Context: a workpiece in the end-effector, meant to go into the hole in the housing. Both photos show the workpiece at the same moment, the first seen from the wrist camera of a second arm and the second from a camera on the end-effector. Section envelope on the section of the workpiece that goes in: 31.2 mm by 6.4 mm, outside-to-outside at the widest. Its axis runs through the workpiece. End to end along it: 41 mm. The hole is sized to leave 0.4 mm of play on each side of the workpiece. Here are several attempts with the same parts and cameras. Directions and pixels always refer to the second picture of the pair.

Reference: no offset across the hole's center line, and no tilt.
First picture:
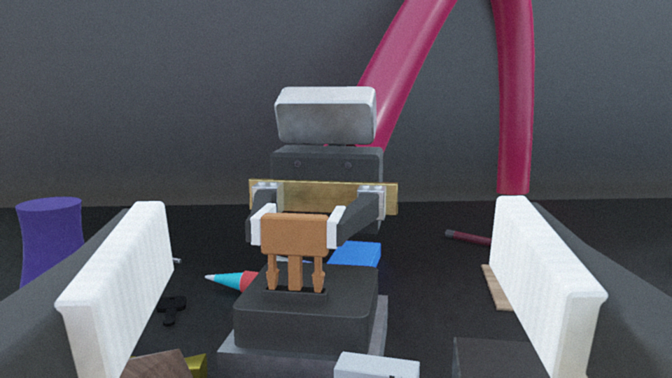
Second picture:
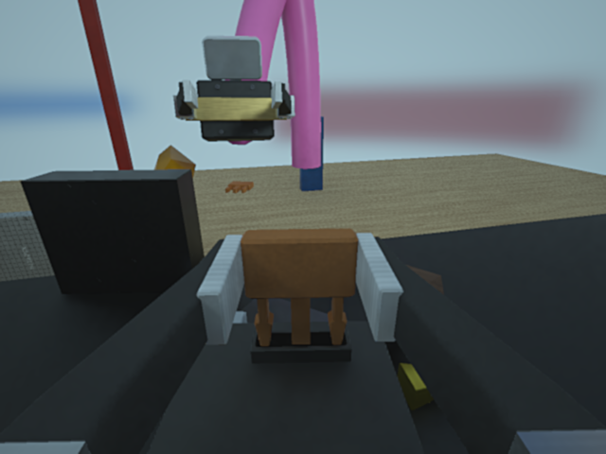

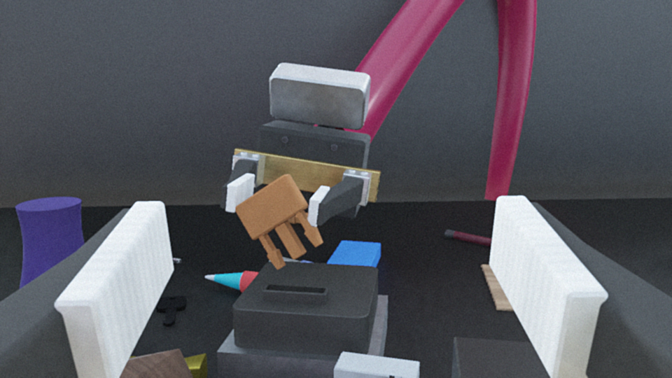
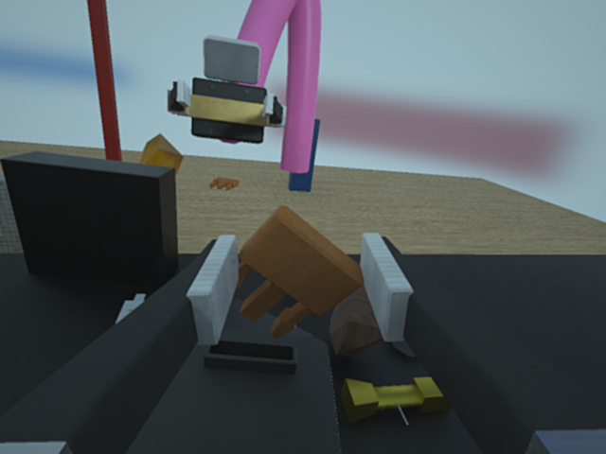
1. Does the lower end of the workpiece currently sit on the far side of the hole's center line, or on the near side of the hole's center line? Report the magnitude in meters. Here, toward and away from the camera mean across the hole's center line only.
Near side, 0.0006 m

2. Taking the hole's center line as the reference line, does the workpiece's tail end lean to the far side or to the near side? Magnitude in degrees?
Near side, 14.2°
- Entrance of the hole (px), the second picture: [252, 349]
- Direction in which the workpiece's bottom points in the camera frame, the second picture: [-0.65, 0.63, 0.43]
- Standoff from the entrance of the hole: 0.0184 m

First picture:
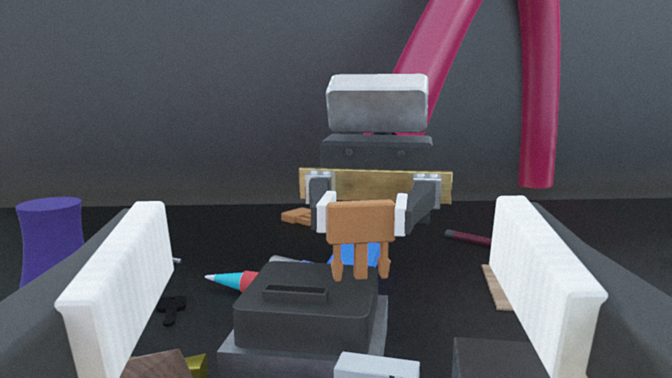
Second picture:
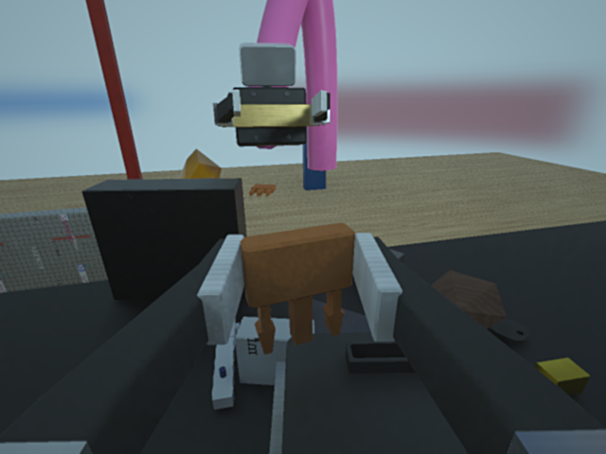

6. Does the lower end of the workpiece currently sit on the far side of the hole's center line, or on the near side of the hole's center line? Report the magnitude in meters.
Near side, 0.0083 m

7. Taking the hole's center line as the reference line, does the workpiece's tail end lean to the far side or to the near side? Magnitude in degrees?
Near side, 0.3°
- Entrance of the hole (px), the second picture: [394, 350]
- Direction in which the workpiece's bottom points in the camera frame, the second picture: [0.01, 0.92, 0.40]
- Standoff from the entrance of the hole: 0.0080 m

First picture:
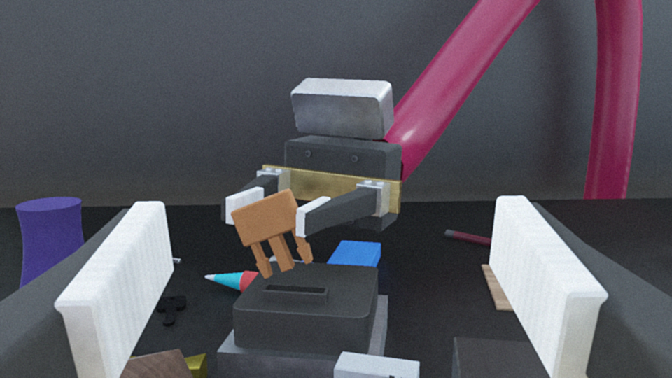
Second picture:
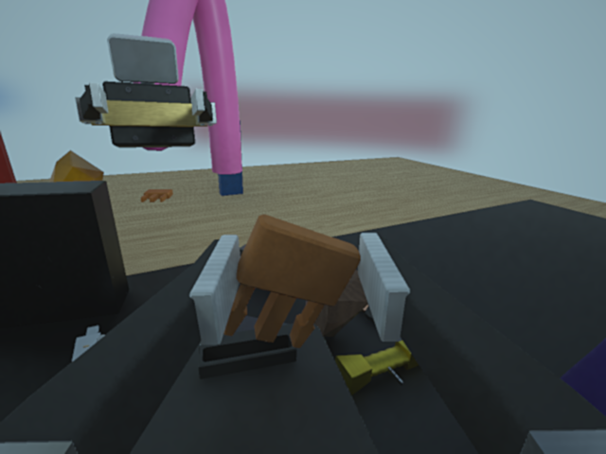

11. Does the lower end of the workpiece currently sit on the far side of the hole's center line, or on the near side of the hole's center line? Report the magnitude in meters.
Near side, 0.0046 m
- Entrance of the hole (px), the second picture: [248, 347]
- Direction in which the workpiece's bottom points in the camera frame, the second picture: [-0.42, 0.86, 0.30]
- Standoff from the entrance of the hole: 0.0091 m

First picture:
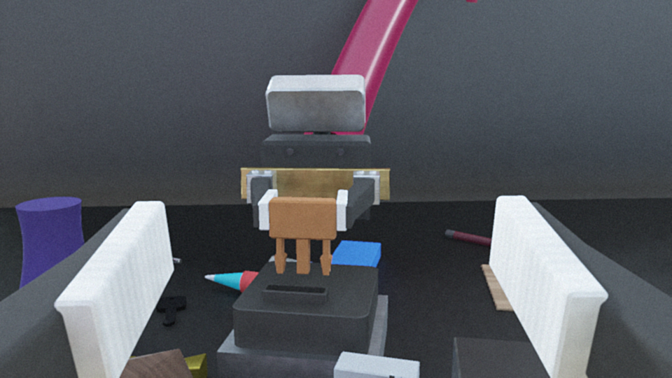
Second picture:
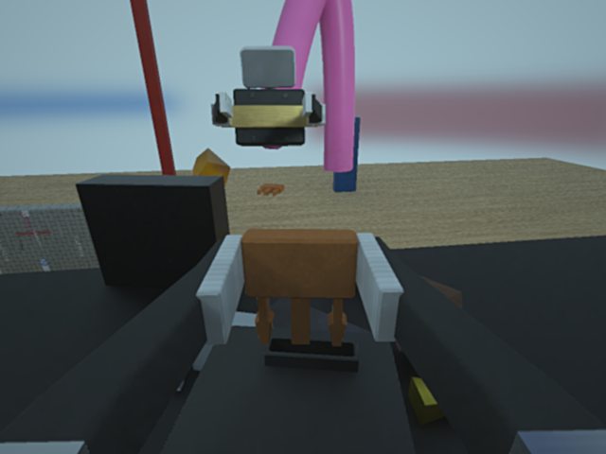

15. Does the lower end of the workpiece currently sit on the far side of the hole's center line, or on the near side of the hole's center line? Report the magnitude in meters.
Near side, 0.0044 m

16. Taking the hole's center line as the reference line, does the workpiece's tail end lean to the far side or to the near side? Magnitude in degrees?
0.0°
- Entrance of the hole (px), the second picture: [311, 347]
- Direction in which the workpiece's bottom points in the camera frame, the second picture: [0.01, 0.92, 0.39]
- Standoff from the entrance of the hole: 0.0079 m
